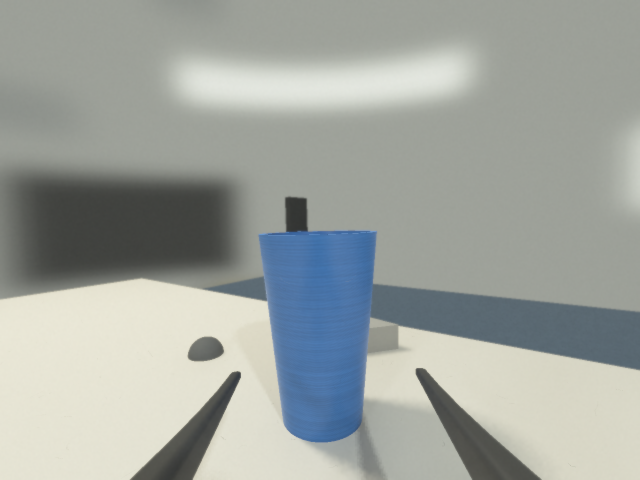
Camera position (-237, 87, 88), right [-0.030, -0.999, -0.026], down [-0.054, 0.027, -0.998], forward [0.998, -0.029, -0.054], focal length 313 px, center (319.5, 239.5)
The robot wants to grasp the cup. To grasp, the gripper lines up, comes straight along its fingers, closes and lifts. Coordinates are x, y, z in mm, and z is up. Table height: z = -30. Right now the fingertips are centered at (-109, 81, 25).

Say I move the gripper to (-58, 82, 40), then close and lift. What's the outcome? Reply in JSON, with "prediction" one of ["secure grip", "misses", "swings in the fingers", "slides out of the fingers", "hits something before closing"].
{"prediction": "secure grip"}
